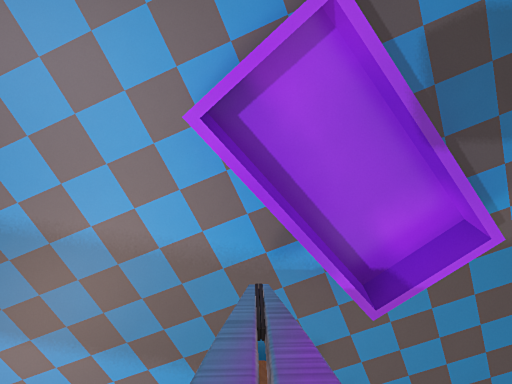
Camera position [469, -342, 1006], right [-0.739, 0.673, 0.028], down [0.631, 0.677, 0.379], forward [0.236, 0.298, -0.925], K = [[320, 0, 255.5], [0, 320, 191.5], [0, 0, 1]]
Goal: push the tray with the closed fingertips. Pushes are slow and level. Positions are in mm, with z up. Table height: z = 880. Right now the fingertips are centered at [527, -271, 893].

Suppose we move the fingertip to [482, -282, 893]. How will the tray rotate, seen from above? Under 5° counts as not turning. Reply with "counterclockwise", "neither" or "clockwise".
neither

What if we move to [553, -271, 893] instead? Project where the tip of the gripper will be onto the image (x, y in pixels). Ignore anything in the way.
[216, 320]

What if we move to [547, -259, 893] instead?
[244, 328]
